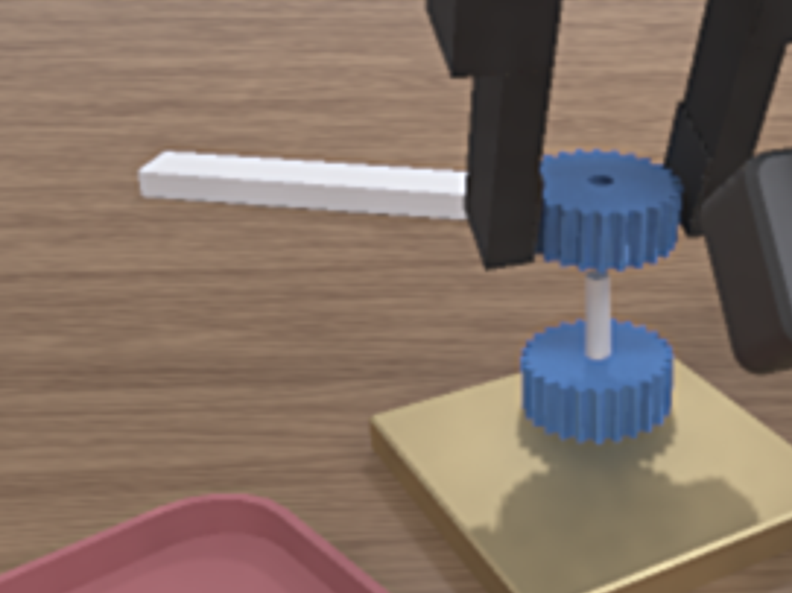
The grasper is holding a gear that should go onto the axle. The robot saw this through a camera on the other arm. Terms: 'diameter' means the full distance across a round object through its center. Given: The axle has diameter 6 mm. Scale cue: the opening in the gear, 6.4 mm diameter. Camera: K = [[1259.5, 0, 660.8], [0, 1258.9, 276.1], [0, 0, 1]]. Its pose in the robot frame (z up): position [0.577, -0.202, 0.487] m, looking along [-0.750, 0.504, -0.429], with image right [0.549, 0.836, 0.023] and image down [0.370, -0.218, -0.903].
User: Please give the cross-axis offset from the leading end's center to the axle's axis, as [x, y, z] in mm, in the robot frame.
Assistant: [0.1, -0.1, 0.0]
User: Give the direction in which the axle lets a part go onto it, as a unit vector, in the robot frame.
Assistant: [0.00, 0.00, -1.00]
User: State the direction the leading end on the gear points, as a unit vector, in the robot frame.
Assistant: [-0.06, -0.02, -1.00]
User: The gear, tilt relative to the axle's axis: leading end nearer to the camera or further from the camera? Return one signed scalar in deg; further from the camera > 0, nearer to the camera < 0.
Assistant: 3
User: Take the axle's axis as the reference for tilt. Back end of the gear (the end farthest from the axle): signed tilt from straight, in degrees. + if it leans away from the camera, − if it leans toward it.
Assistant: -3°
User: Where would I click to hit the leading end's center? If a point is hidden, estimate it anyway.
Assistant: (597, 235)
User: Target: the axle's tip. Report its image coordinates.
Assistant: (597, 274)
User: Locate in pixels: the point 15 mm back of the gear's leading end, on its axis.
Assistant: (600, 180)
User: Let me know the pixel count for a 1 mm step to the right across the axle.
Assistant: 3.9
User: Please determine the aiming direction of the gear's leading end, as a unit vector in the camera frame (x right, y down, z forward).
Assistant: [-0.07, 0.88, 0.47]
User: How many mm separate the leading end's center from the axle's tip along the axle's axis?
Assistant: 11.1 mm
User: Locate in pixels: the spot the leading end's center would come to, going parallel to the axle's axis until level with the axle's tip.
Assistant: (597, 274)
